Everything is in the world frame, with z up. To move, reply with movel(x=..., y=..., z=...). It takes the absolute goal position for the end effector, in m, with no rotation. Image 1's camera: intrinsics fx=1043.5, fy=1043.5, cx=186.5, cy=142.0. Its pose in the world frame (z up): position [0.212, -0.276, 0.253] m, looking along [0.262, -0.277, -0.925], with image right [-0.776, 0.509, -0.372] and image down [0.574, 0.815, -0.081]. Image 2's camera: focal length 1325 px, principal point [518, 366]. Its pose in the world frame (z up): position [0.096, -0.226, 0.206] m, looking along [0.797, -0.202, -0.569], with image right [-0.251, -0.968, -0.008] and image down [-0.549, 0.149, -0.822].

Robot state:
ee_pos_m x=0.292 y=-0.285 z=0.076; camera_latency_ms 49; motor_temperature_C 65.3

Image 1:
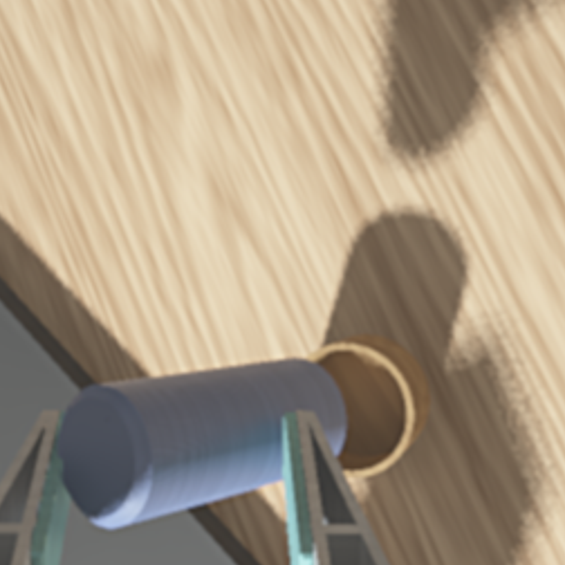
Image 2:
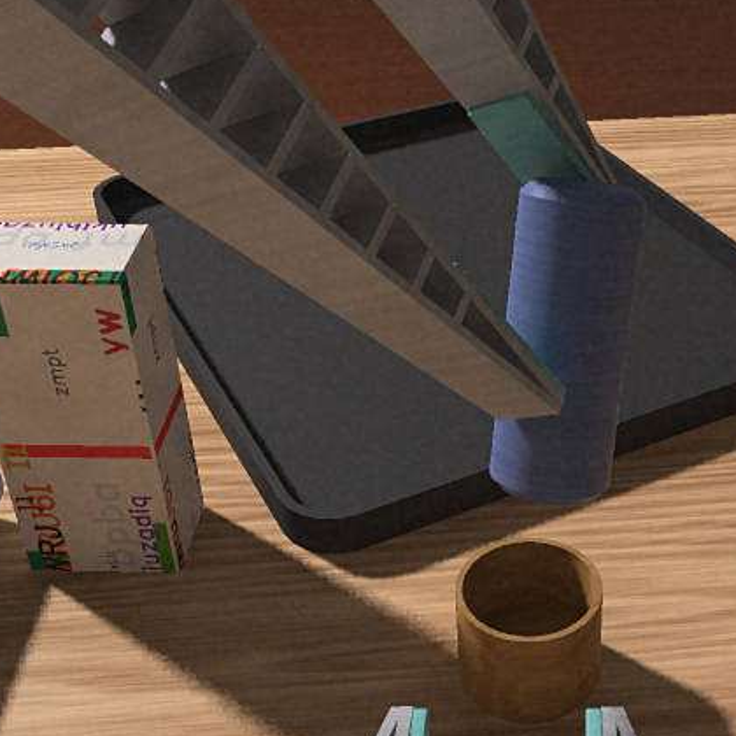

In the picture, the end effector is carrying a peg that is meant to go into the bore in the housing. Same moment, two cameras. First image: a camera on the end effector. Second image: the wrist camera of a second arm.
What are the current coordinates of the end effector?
x=0.292 y=-0.285 z=0.076
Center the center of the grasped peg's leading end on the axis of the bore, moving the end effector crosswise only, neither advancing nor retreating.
movel(x=0.291, y=-0.281, z=0.076)
